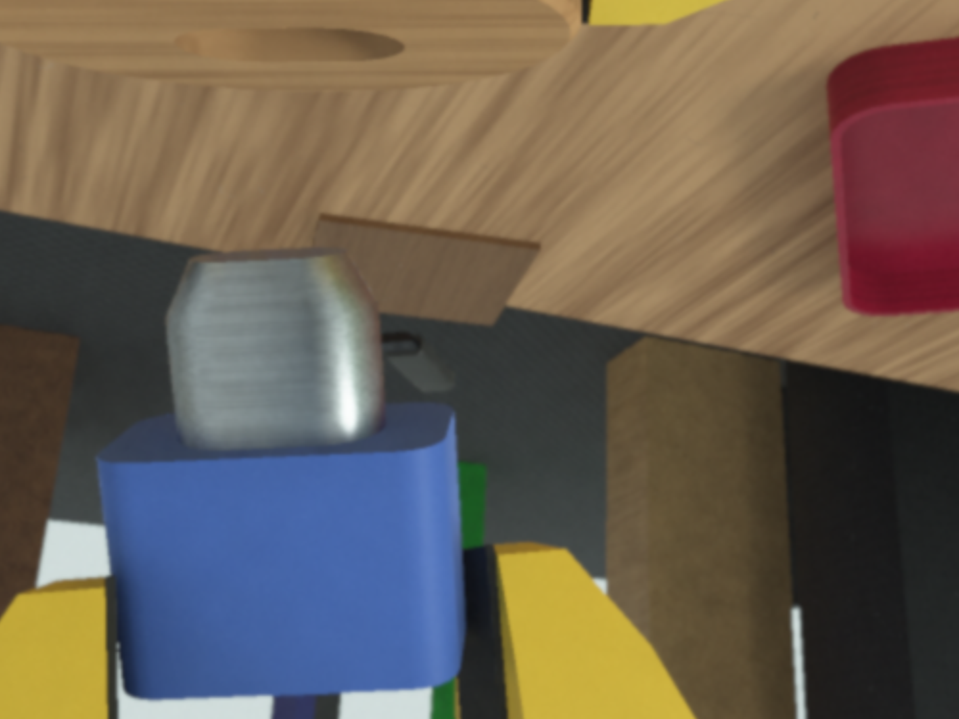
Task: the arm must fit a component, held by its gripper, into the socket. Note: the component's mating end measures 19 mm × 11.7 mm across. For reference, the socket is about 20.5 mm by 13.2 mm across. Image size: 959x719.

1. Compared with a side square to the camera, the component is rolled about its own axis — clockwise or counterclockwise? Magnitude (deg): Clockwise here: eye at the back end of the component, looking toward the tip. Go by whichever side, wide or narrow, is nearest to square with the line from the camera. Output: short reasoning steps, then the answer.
Across its tip, its midline runs from (192, 258) to (345, 251)
Square to the camera, that would run from (189, 260) to (345, 249)
So it's rolled about 13° counterclockwise
Answer: Counterclockwise, 13°
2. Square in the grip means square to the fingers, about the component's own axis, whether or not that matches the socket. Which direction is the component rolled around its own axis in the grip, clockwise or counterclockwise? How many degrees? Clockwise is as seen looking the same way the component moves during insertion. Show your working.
Across its tip, its midline runs from (192, 258) to (345, 251)
Square in the fingers, that would run from (189, 261) to (344, 248)
So it's rolled about 19° counterclockwise
Answer: Counterclockwise, 19°
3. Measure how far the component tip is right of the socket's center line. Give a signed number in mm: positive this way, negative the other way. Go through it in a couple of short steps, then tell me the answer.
Tip at (268, 254), socket at (290, 46)
Gap along the axis ≈ 18.8 mm
Pushed straight in, it lands at (268, 46)
Its miss has a component of 22.0 px left
Scale that way ≈ 11.34 px/mm
Offset = 22.0 / 11.34 = 1.9 mm
Answer: -1.9
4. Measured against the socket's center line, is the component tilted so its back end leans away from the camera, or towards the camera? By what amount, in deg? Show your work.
If it were straight, the component would be seen about 86° from end-on
It's seen about 96° from end-on
Its back end leans 96 - 86 = 10° away from the camera, so its tip points towards the camera
Answer: Away, 10°
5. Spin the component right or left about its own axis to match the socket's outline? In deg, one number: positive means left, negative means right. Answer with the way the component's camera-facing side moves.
0
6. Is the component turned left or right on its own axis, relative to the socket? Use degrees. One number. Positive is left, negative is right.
0
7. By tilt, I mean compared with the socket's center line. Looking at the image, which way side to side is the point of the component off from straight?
Left
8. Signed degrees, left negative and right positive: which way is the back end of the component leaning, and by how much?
+5°
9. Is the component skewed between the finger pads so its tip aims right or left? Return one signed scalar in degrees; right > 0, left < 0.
-5
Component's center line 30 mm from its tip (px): (295, 571)
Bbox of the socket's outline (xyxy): [175, 28, 404, 61]
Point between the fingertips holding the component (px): (298, 562)
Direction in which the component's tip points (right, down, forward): [-0.05, -0.98, -0.17]
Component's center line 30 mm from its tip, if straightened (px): (268, 589)
